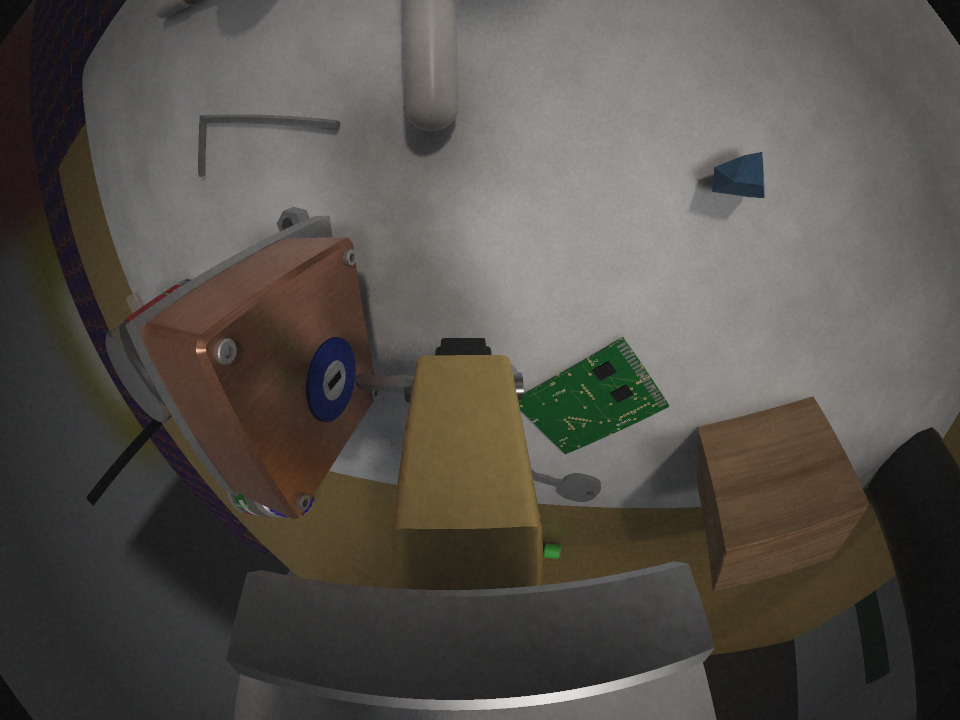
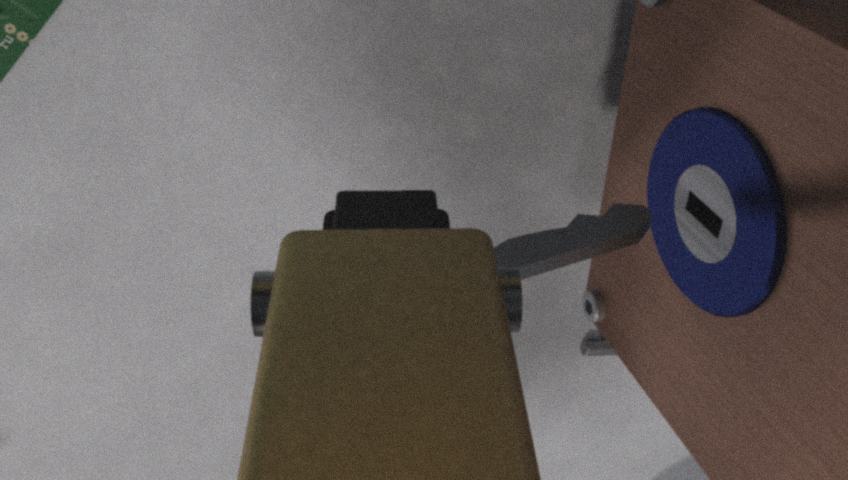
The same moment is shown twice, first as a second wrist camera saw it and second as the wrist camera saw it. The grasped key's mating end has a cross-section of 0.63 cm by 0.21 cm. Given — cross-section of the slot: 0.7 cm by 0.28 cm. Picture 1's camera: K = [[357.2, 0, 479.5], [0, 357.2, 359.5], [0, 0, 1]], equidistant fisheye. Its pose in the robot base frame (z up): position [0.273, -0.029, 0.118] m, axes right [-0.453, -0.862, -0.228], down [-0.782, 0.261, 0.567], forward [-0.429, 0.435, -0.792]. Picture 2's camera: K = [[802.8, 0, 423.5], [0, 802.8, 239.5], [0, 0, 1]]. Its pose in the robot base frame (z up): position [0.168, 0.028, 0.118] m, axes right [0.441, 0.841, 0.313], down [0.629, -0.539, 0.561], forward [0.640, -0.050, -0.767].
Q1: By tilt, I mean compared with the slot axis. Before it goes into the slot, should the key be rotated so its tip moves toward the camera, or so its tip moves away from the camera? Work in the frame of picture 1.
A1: It should be rotated so its tip moves toward the camera.

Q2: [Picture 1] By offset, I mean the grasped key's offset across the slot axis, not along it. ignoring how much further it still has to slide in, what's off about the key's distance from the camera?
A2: it's too far

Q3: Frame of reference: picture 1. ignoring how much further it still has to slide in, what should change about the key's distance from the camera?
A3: make it closer

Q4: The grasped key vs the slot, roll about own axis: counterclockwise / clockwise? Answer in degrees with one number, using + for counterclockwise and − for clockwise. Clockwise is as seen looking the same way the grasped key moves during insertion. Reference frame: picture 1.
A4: 0

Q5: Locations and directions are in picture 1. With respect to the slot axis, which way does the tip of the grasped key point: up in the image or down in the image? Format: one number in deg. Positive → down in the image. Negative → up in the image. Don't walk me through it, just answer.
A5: +6

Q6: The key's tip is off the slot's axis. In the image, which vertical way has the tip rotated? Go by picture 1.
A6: Down
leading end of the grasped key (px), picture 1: (356, 379)
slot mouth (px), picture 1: (334, 380)
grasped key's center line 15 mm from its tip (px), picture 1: (400, 382)
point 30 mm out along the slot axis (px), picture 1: (426, 398)
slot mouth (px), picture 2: (703, 214)
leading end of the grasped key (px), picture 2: (647, 215)
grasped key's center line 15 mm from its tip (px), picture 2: (535, 250)
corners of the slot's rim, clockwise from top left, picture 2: (690, 189), (723, 220), (718, 239), (685, 208)
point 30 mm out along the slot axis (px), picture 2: (477, 256)
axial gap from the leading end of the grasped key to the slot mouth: 7 mm
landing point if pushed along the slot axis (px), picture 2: (694, 207)
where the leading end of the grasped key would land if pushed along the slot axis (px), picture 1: (337, 376)

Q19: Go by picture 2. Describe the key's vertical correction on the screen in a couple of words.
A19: Move it down

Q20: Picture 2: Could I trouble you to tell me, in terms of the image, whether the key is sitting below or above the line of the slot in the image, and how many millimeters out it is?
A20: Above, 1 mm
